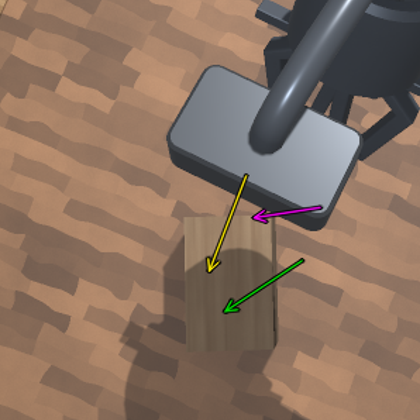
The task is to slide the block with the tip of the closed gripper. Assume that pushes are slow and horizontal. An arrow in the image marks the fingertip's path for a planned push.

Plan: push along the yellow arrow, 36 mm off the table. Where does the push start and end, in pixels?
From (246, 175) to (209, 270)

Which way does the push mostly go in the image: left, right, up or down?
down

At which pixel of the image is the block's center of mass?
(232, 281)

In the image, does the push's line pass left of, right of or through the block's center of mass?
Left of it

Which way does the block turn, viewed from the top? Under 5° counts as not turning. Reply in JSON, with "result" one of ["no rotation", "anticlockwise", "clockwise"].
{"result": "anticlockwise"}
